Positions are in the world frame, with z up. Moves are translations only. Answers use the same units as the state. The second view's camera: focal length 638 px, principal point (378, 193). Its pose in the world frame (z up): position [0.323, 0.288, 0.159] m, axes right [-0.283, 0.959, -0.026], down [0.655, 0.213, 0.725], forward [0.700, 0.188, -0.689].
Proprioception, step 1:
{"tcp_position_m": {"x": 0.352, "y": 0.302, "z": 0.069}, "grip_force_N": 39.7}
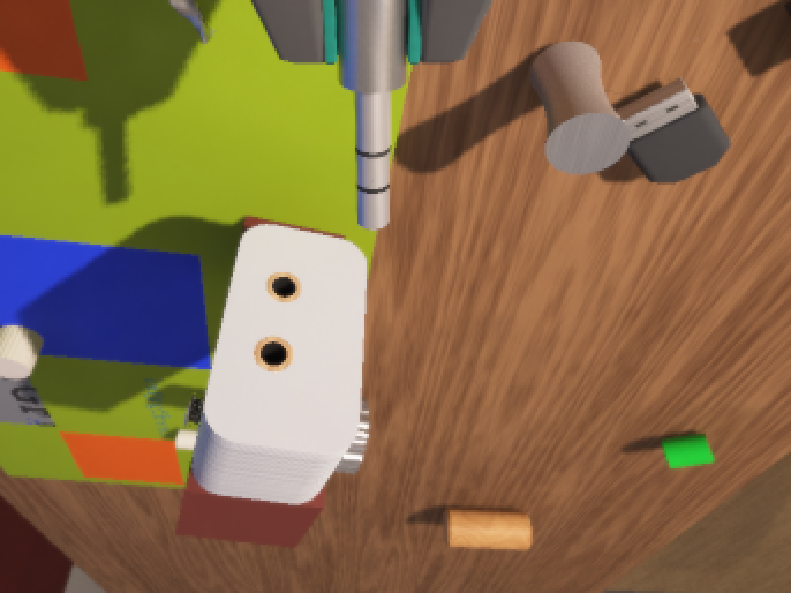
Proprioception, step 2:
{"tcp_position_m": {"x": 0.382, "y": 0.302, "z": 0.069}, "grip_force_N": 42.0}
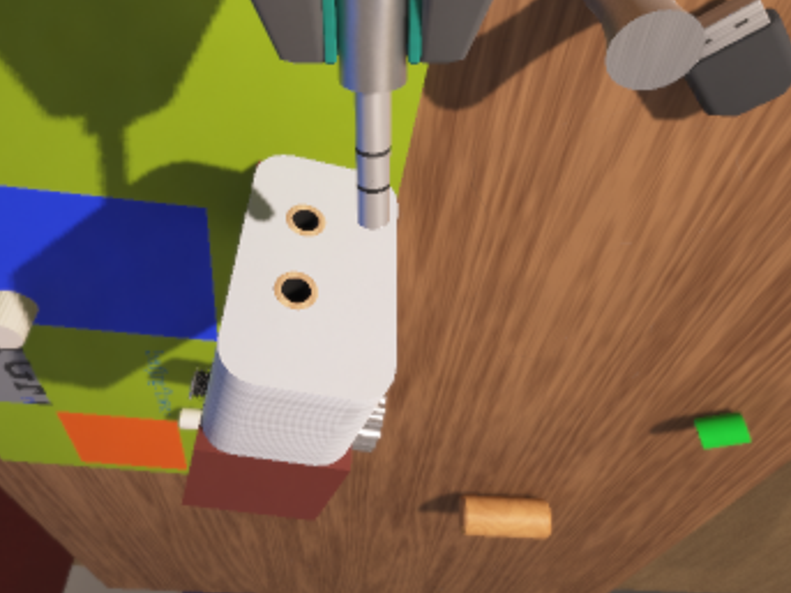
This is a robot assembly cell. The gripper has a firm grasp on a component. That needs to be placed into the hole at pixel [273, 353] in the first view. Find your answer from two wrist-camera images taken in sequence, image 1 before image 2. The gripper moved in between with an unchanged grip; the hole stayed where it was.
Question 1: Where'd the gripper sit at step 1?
{"x": 0.352, "y": 0.302, "z": 0.069}
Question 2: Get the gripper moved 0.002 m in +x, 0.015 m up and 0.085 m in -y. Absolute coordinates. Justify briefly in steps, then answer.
Now at {"x": 0.382, "y": 0.302, "z": 0.069}
Move by {"x": 0.002, "y": -0.085, "z": 0.015}
x: 0.382 + 0.002 = 0.384
y: 0.302 - 0.085 = 0.217
z: 0.069 + 0.015 = 0.084
Answer: {"x": 0.384, "y": 0.217, "z": 0.084}
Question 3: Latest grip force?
42.0 N
